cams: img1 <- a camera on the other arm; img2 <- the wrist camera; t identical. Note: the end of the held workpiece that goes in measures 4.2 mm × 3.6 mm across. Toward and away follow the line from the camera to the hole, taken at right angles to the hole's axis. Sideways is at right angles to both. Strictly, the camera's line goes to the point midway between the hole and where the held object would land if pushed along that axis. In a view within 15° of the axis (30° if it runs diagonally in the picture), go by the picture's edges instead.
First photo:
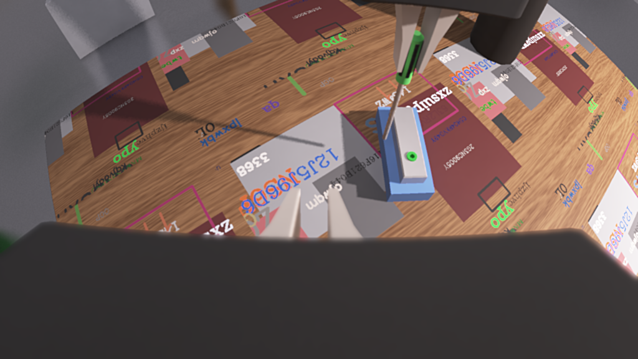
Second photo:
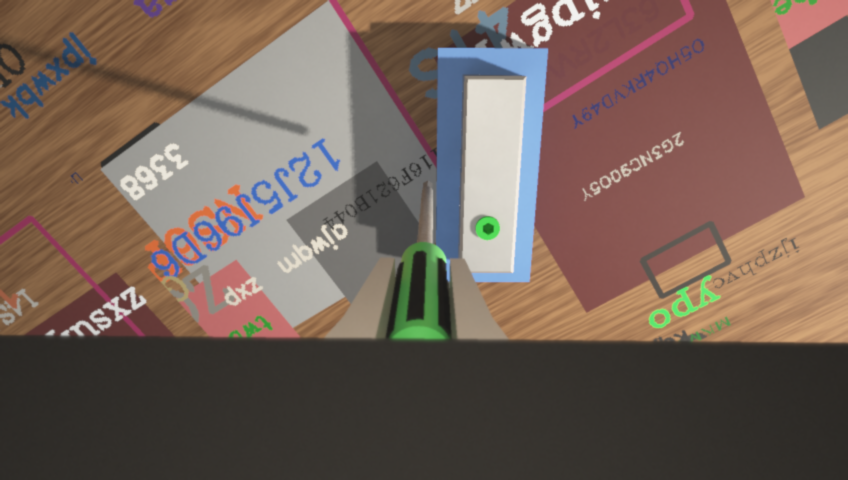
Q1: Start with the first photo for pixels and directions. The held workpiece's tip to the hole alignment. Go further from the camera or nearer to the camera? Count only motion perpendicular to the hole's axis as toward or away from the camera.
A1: Nearer
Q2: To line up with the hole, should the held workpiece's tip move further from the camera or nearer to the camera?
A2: Nearer
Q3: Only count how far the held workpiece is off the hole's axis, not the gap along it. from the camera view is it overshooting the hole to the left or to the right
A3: to the left
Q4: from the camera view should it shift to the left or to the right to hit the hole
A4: to the right
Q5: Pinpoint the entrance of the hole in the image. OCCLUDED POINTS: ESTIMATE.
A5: (412,155)
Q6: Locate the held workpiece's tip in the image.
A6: (384,138)
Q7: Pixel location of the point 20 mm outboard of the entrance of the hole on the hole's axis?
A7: (418,144)
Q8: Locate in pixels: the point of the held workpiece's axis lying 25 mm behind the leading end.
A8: (389,122)
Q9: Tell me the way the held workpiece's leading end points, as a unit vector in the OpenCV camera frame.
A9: [0.00, 0.43, 0.90]
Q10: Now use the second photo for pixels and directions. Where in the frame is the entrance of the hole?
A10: (487,228)
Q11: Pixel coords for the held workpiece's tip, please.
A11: (427,185)
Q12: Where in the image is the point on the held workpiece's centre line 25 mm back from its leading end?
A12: (426,203)
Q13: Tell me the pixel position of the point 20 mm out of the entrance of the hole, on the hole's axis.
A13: (493,246)
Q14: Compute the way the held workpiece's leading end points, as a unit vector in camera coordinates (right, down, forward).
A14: [0.01, -0.35, 0.94]
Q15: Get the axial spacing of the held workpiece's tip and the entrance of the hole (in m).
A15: 0.0017 m
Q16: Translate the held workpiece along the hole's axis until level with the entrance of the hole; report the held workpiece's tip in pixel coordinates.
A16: (427,184)
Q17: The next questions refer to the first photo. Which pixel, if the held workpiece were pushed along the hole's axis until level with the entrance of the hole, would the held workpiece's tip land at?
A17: (383,139)
